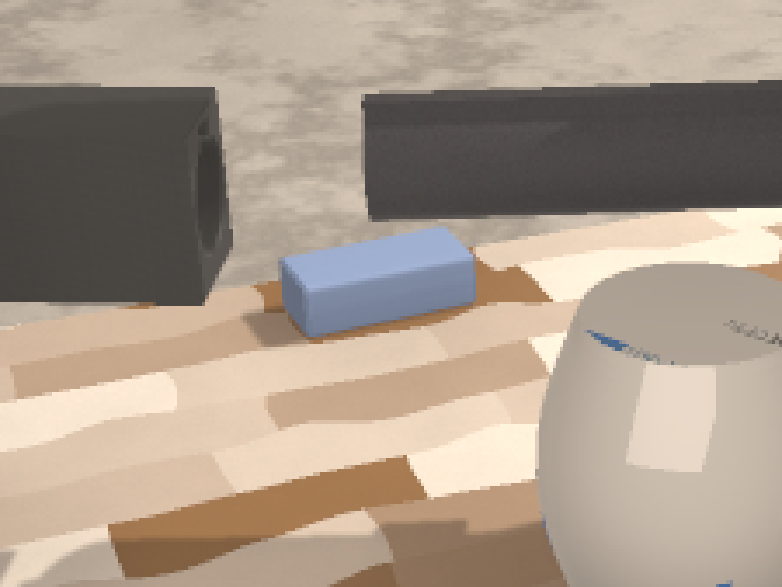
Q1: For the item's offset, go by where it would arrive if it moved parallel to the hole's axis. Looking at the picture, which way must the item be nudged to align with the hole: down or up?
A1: Down

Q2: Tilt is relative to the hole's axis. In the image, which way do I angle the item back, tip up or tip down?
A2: Tip up

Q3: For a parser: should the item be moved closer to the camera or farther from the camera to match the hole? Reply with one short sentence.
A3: It should be moved closer to the camera.

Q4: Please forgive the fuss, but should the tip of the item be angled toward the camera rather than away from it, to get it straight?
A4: No

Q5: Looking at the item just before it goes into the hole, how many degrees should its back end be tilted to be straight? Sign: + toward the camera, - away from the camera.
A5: +3.5°

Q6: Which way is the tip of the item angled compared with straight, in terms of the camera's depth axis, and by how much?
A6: Toward the camera, 3.5°
